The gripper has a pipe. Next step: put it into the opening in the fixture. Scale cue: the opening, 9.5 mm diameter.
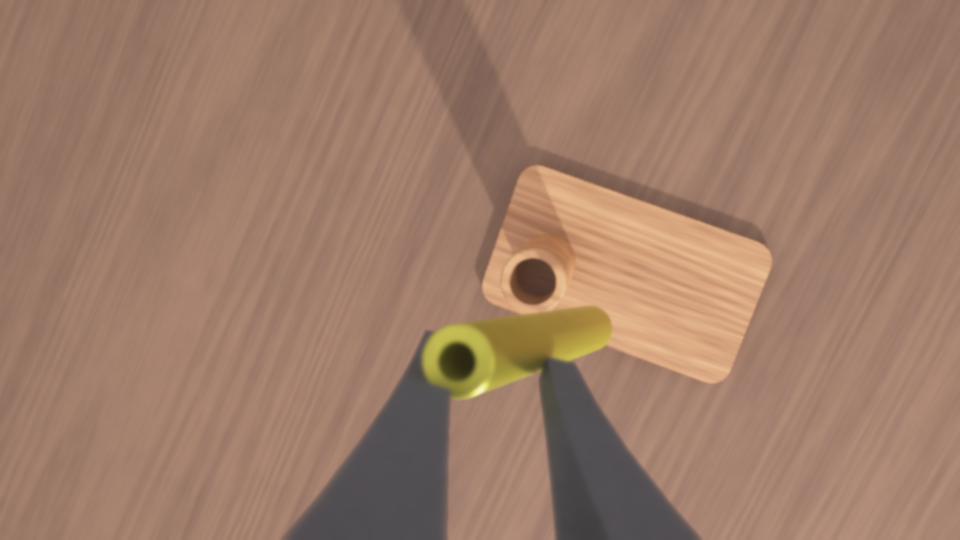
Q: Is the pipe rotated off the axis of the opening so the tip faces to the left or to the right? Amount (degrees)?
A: Right, 8°
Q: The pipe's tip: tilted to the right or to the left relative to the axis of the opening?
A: Right
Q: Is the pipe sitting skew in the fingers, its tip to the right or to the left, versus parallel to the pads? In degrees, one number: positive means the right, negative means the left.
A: 19
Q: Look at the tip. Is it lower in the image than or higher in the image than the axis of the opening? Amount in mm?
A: Lower, 8 mm
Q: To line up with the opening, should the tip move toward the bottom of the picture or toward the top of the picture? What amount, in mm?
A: Up, 8 mm
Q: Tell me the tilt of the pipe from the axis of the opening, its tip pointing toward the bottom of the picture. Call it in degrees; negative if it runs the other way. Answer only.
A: 7
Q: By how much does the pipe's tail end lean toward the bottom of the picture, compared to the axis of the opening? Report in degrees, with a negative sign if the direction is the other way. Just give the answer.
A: -7
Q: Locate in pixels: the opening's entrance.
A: (532, 281)
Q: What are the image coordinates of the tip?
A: (589, 328)
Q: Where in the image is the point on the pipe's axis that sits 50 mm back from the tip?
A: (526, 344)
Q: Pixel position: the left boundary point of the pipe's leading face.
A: (567, 327)
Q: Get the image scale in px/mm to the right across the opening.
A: 5.0
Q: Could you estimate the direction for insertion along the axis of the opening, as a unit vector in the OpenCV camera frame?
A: [0.14, -0.11, 0.98]
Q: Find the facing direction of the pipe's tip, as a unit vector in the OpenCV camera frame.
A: [0.28, 0.01, 0.96]
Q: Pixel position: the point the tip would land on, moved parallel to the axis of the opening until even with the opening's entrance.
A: (591, 321)
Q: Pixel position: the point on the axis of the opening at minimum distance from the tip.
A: (529, 286)
